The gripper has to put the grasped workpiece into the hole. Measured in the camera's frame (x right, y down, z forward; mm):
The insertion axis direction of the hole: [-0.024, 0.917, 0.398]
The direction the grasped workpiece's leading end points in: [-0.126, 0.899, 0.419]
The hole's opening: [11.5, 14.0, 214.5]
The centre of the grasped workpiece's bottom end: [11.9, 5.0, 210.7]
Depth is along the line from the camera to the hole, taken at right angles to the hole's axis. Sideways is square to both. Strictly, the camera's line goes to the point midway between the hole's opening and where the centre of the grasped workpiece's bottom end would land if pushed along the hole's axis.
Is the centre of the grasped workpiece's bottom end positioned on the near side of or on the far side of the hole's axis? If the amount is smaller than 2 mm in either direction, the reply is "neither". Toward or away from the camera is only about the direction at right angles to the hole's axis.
neither
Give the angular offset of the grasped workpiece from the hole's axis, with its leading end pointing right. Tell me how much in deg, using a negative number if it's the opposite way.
-5.9
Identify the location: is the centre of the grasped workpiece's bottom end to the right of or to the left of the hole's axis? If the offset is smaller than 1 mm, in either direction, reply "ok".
ok
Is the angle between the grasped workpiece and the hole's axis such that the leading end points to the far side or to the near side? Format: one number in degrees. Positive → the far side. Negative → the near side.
1.1
